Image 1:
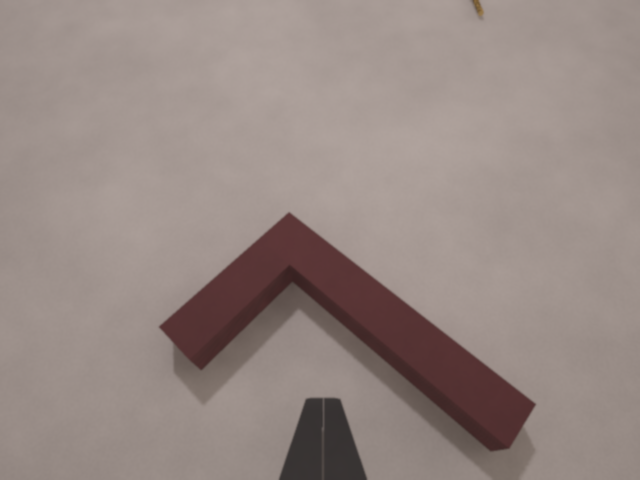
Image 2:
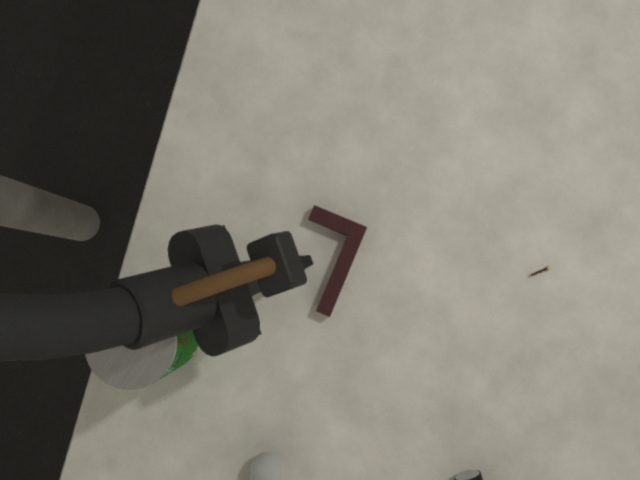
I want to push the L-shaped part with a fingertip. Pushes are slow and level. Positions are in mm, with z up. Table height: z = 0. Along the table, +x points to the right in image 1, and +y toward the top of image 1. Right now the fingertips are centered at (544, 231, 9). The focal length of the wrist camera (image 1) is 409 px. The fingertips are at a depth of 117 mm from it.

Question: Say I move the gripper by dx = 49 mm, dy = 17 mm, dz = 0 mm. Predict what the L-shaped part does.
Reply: It slides, and turns counterclockwise by about 20° (seen from above).
